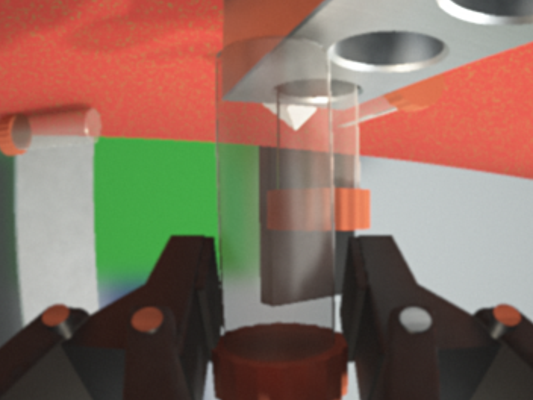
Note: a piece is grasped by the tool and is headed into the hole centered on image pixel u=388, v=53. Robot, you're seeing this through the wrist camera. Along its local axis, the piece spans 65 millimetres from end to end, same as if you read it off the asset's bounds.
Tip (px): (271, 53)
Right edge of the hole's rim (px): (443, 55)
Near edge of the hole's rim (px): (395, 33)
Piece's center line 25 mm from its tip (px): (275, 183)
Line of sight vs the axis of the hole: 70.3°
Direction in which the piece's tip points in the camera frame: [-0.03, -1.00, -0.09]
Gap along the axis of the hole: 1 mm
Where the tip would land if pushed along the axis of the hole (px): (271, 46)
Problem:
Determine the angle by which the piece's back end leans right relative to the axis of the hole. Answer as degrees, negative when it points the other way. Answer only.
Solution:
0.7
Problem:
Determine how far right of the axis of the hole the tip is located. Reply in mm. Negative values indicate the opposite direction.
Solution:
-23
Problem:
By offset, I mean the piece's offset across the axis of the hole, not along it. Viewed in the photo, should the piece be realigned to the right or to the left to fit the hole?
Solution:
Right
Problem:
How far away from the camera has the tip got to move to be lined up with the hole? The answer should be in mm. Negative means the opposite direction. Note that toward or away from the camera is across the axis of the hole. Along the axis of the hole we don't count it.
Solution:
5
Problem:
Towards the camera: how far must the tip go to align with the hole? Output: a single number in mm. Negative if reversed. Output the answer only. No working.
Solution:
-5
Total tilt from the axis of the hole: 1.7°
